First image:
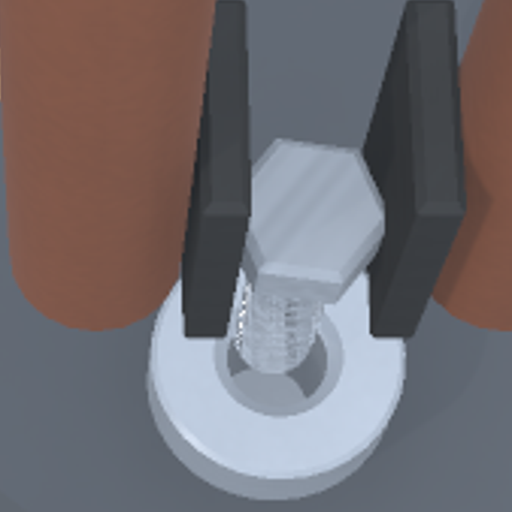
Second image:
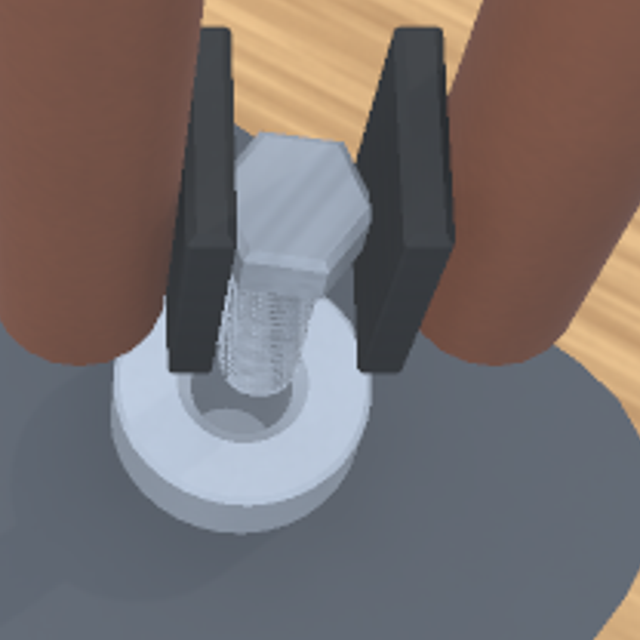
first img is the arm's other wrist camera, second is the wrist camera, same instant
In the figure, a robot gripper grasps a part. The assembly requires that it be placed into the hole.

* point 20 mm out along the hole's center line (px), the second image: (271, 245)
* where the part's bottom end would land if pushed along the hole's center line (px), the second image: (253, 381)
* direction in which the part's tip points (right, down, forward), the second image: [0.00, 0.34, 0.94]
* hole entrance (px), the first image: (278, 354)
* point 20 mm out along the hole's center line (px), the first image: (311, 245)
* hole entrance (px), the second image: (242, 381)
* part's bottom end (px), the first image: (272, 338)
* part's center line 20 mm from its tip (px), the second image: (290, 219)
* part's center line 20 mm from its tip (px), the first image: (305, 224)
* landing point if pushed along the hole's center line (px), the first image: (268, 354)
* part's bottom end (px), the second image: (257, 361)

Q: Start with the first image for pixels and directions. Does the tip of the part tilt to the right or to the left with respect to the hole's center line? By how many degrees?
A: 0.0°

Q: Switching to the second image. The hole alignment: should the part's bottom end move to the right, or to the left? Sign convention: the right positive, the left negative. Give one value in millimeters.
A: -0.7

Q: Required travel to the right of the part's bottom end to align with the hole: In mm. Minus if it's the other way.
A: -0.7
